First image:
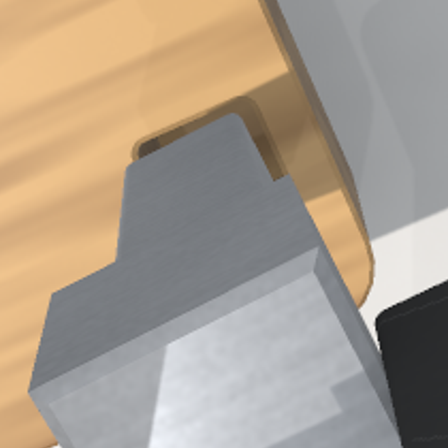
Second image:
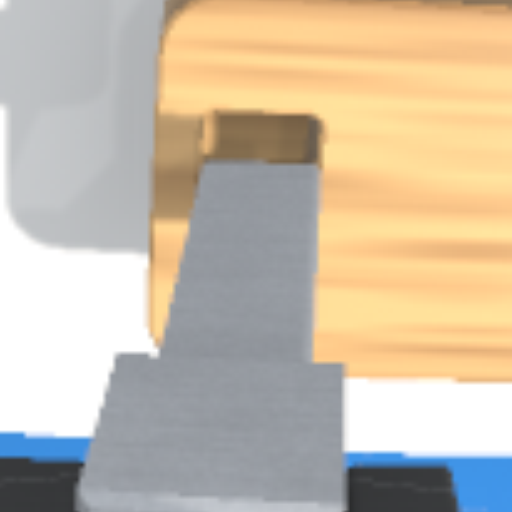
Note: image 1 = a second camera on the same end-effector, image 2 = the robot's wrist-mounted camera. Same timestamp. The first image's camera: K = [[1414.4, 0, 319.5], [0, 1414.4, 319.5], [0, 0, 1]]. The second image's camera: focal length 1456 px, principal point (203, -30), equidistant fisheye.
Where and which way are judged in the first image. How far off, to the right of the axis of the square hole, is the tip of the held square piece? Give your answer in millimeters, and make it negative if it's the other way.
-0.6

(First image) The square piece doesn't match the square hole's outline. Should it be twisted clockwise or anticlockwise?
clockwise

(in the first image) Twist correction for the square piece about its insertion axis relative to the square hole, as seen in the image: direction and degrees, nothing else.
clockwise 3°

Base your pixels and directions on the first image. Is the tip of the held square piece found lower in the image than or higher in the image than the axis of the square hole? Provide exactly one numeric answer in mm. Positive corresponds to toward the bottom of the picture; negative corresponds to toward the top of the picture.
-1.1

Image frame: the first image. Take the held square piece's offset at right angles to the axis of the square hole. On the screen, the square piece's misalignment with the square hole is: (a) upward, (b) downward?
(a) upward

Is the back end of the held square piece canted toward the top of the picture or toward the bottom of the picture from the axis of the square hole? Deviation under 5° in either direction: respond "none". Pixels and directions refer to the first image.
none

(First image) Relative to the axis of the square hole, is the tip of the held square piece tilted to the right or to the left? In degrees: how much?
Left, 4°

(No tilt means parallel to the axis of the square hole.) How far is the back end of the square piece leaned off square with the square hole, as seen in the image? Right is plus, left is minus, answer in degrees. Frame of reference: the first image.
4°
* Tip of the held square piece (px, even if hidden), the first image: (208, 194)
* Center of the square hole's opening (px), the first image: (216, 179)
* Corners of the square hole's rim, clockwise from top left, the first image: (132, 148), (248, 97), (299, 209), (186, 258)
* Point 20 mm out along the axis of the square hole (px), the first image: (211, 223)
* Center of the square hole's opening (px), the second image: (258, 168)
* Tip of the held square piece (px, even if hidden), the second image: (260, 213)
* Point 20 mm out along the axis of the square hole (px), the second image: (261, 236)
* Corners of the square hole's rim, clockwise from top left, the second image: (204, 111), (321, 118), (311, 223), (197, 217)
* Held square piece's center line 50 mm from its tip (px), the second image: (230, 437)
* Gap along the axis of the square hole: 11.3 mm
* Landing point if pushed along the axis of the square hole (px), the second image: (258, 177)
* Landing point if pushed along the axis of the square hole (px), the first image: (211, 170)

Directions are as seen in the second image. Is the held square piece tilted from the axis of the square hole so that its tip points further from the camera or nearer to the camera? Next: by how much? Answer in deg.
Further, 1°
